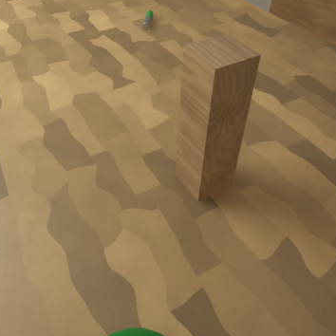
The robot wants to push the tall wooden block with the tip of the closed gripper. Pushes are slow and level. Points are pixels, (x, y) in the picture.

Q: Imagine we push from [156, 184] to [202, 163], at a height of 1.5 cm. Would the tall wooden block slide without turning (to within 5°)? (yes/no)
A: no
